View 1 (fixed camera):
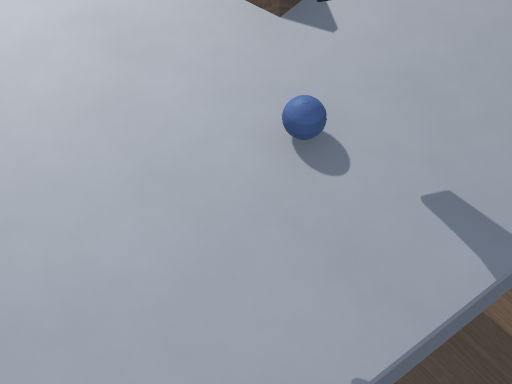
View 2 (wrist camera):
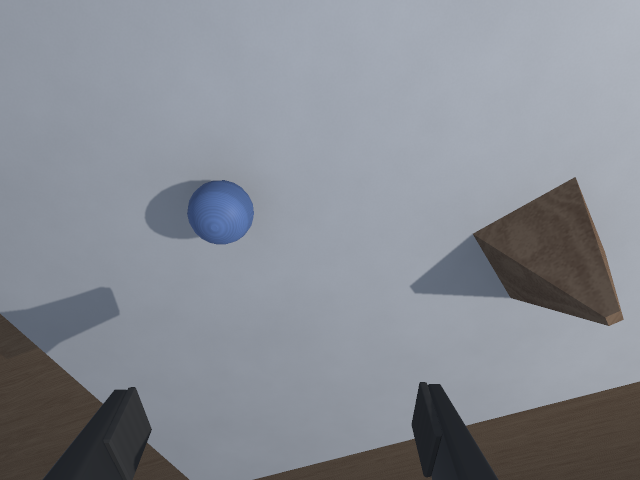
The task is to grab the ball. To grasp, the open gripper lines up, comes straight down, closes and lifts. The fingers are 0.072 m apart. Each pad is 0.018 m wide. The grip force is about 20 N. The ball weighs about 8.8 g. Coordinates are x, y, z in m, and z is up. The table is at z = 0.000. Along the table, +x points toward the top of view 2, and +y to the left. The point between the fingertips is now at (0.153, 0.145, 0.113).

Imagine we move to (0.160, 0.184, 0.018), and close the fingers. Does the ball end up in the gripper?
Yes
